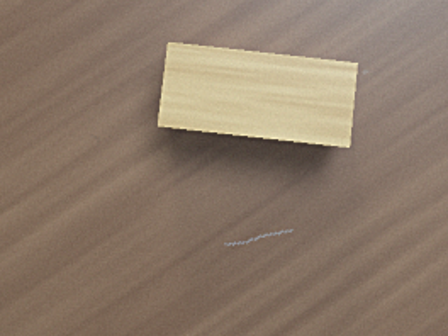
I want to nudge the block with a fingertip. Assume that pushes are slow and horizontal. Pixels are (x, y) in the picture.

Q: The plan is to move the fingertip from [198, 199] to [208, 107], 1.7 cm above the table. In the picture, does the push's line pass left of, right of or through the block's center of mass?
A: Left of it

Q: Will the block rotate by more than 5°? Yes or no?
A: Yes
